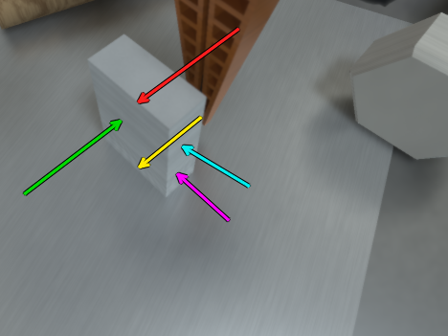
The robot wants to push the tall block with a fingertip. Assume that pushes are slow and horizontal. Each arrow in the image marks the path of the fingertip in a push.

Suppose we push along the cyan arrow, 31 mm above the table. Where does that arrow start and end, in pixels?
From (248, 185) to (183, 146)

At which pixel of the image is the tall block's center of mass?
(146, 122)

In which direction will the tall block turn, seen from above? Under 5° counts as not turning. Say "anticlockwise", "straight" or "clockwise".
straight
